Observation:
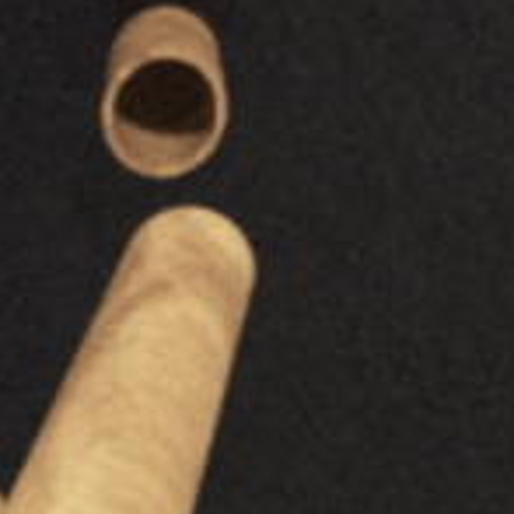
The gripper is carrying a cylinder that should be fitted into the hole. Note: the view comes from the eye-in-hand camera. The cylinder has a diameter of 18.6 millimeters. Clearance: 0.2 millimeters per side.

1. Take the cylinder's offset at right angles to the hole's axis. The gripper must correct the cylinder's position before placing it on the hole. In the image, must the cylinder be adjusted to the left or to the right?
To the left

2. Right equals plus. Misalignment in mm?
3 mm

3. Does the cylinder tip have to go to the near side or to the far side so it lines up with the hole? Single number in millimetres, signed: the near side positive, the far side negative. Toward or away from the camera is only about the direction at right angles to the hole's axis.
5

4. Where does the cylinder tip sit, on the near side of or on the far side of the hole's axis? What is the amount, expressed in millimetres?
Far side, 5 mm

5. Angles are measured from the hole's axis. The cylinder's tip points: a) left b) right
b

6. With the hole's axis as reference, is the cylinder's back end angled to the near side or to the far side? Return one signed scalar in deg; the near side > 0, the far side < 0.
0

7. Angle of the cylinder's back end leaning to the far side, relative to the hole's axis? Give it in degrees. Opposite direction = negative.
0
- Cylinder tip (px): [187, 272]
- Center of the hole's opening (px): [164, 114]
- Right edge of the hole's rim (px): [217, 108]
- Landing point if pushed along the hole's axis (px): [180, 141]
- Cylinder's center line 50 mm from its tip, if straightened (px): [196, 442]
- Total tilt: 9°
